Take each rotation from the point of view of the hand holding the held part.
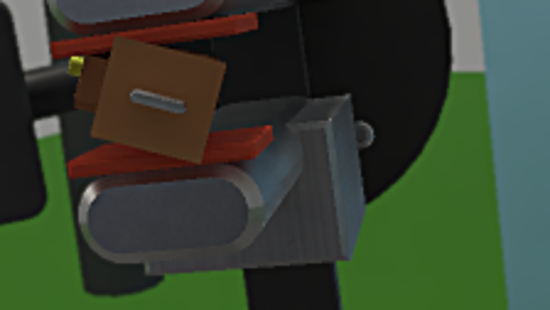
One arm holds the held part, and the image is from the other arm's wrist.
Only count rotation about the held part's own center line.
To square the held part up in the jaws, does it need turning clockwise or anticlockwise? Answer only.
clockwise
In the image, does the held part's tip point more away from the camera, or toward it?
toward
